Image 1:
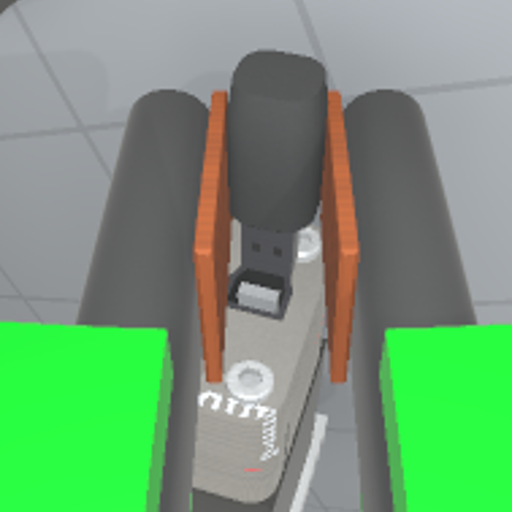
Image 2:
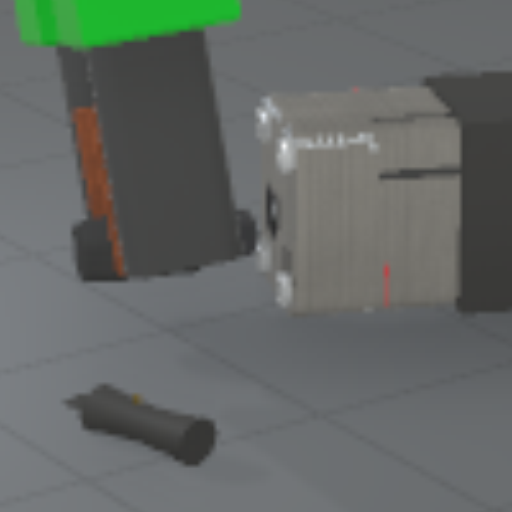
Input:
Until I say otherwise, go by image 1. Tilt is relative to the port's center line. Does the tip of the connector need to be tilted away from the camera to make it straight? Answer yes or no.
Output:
yes
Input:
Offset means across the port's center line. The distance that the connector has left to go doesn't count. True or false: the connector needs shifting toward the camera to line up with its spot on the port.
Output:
True
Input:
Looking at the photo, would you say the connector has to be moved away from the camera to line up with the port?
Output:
No
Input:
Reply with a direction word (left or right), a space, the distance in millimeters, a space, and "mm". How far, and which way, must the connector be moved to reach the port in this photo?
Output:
left 2 mm
